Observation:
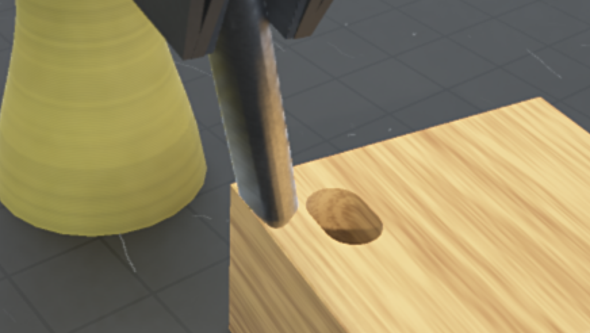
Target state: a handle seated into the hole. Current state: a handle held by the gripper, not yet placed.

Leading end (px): [271, 214]
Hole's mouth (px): [343, 215]
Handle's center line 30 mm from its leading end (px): [244, 72]
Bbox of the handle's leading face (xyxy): [253, 201, 289, 228]
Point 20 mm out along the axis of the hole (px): [354, 122]
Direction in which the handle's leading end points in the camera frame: [0.13, 0.69, 0.71]
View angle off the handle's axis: 44.9°
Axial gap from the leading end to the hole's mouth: 6 mm
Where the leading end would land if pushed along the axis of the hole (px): [269, 243]
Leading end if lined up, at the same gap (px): [347, 187]
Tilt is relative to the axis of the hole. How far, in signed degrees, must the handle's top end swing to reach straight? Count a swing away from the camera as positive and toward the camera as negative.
+7.3°
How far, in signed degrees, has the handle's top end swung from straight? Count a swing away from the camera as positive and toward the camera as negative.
-7.3°
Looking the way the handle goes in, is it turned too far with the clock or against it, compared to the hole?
Against it
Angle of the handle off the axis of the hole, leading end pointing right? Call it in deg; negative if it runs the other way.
9.1
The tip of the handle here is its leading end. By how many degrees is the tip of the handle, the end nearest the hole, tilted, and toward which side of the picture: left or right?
9.1° to the right
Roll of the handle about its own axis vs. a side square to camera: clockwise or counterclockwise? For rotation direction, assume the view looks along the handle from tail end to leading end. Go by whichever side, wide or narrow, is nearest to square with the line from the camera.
Counterclockwise
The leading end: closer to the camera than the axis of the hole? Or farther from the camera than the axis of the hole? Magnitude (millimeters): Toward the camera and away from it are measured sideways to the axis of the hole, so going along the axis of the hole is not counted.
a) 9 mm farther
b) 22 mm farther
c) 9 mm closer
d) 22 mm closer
c
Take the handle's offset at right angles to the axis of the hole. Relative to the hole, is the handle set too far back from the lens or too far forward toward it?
Too far forward toward the lens, 9 mm.
